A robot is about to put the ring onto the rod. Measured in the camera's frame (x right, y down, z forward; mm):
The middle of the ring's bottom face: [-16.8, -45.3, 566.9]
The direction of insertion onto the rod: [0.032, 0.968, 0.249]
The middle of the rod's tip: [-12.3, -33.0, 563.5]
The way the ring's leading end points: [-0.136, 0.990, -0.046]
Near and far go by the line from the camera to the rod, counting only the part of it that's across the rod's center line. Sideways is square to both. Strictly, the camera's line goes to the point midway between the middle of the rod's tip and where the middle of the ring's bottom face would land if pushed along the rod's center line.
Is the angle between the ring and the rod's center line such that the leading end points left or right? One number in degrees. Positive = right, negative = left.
-10
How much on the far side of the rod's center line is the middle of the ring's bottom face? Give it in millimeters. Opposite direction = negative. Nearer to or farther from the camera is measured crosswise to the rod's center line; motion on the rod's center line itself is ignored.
6.5
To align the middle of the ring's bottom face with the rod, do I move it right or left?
right
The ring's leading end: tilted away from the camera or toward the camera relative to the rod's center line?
toward
